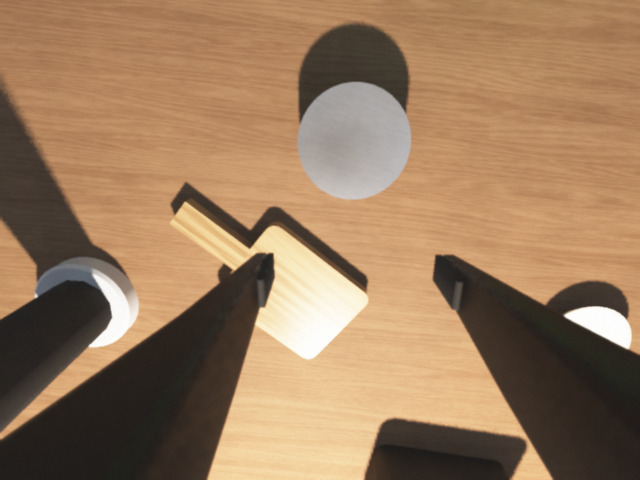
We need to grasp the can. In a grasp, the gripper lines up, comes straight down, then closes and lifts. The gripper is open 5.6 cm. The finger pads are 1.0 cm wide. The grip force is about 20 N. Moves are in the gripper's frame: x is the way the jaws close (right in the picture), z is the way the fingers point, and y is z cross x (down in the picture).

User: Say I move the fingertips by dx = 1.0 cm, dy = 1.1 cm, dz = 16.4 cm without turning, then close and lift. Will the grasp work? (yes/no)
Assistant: no

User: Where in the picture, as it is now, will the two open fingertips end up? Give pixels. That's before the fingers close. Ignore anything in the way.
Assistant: (316, 197) and (385, 198)

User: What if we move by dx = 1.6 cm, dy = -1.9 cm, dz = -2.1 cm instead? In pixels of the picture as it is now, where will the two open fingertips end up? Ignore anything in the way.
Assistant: (317, 233) and (520, 235)

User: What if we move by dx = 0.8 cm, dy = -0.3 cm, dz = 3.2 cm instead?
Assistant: (303, 229) and (431, 231)
